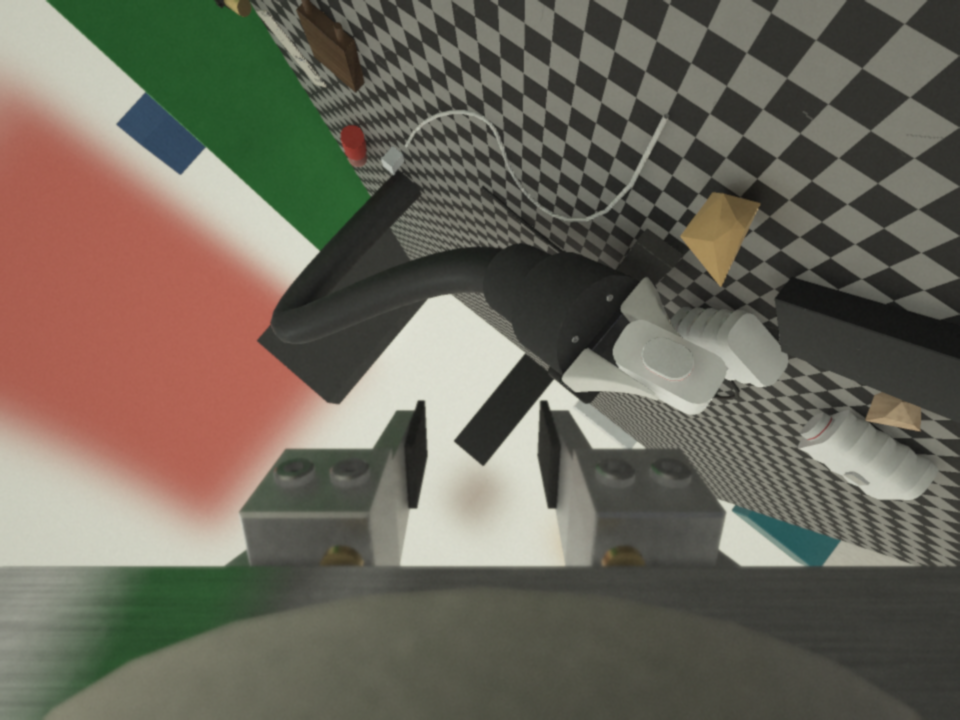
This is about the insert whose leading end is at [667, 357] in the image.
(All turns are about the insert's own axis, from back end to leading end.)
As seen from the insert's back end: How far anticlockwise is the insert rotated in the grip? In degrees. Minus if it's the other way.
-8
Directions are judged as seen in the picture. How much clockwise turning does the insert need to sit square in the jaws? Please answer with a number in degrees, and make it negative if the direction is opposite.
8
